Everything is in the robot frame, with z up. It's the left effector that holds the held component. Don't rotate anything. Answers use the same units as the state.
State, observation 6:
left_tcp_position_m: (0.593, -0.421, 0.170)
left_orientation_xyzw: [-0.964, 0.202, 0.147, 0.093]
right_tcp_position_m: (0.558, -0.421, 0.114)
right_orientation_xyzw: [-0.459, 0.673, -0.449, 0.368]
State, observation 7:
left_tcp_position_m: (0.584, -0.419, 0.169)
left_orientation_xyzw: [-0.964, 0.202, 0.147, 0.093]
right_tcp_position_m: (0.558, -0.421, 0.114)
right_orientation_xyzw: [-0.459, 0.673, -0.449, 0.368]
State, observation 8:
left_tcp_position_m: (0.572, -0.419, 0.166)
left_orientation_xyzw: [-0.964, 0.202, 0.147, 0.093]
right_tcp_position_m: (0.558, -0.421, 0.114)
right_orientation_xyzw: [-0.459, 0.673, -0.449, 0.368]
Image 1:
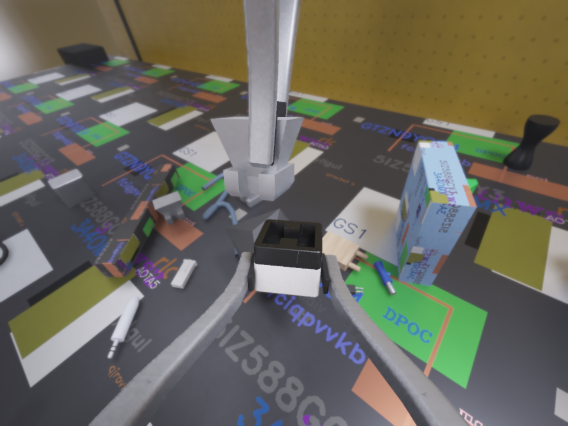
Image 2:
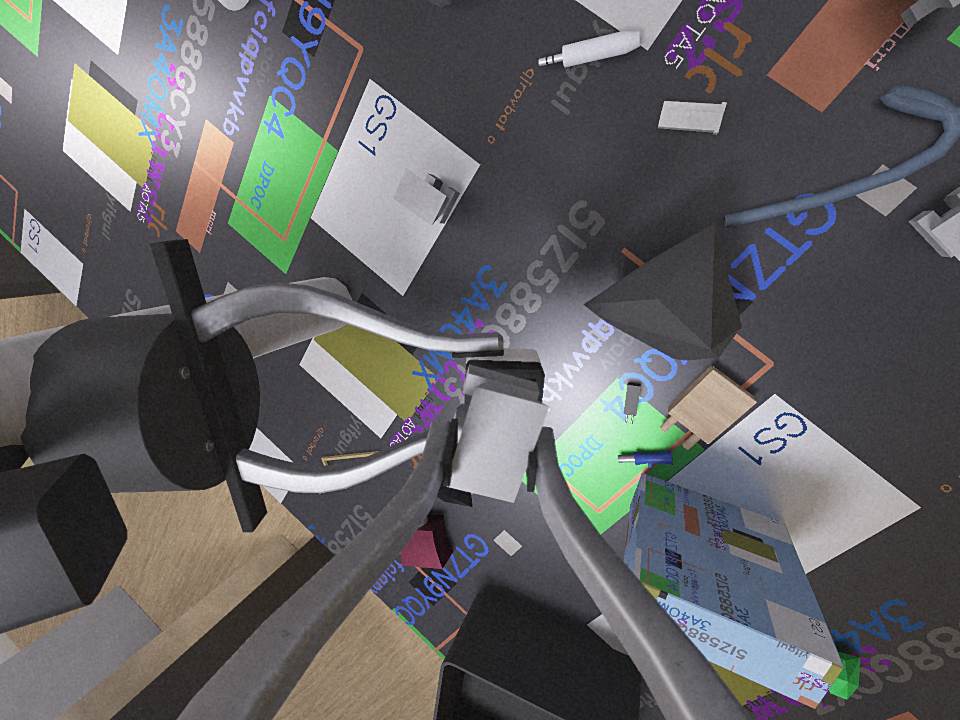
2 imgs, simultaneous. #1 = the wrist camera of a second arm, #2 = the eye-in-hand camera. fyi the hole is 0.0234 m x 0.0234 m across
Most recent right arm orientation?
[-0.459, 0.673, -0.449, 0.368]
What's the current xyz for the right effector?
(0.558, -0.421, 0.114)
